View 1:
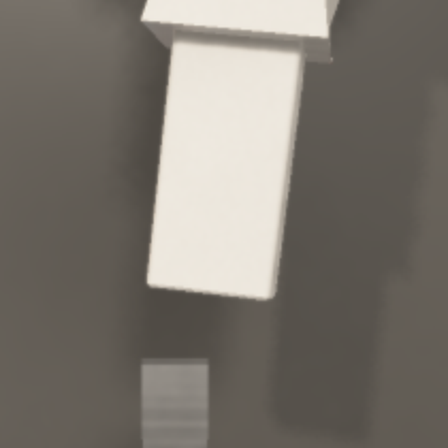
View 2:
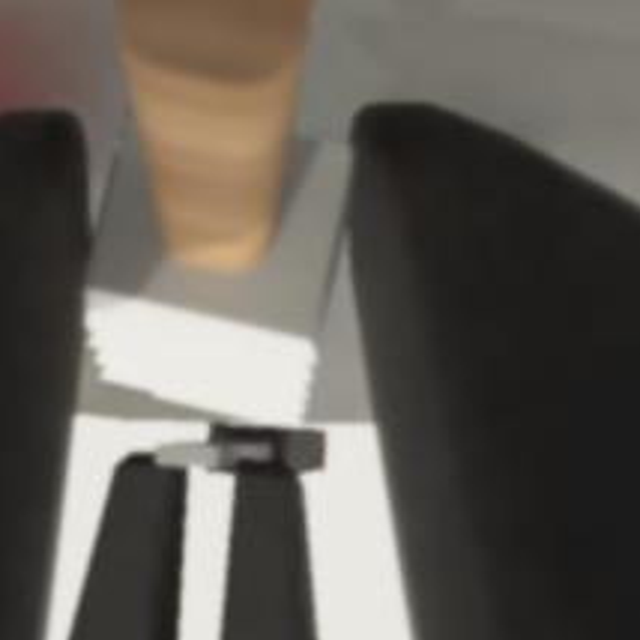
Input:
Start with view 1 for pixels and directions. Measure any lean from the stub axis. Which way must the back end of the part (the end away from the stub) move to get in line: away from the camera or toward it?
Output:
Toward it

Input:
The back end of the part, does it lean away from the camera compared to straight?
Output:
Yes

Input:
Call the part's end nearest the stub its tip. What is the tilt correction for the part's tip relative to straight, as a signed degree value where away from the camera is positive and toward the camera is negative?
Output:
+9.7°

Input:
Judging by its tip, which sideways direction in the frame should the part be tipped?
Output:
Right

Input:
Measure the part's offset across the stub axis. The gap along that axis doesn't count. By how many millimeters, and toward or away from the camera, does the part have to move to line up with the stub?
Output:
8.6 mm toward the camera.

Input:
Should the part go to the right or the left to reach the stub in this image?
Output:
The left

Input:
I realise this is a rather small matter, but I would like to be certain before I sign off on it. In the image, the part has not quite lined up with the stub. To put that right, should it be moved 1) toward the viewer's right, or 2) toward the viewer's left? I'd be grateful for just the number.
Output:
2

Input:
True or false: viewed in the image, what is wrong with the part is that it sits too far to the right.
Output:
True
